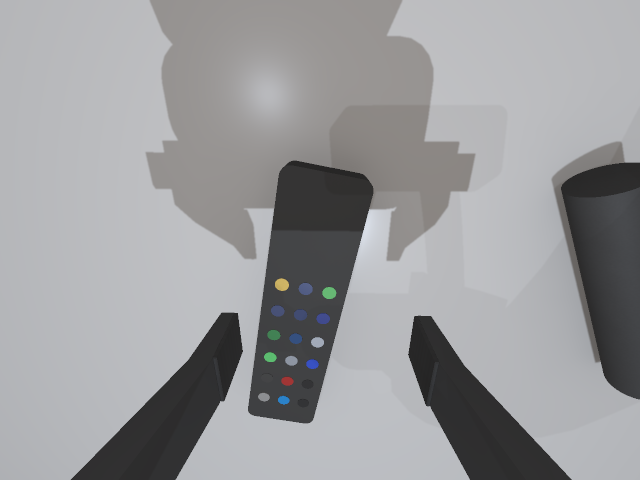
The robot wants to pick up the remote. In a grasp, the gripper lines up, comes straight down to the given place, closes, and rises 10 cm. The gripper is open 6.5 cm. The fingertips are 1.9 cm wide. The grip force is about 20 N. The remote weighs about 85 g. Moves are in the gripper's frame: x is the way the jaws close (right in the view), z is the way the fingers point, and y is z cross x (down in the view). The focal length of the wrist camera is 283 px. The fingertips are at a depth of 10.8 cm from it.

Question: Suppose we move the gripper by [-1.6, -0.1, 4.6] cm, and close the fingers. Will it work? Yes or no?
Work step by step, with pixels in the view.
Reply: Open fingertips: [235, 272] and [357, 274]
Their height above the table: 0.6 cm
Way in: clear.
The fingers overlap it by 1.1 cm from their tips.
Width at the pads: 4.3 cm
Once gripped, the pads press on it about 5° from head-on.
Weight: about 85 g
Center of mass: [300, 311], 2.3 cm horizontally from the middle of where it's gripped
The pads can hold that.
Answer: Yes
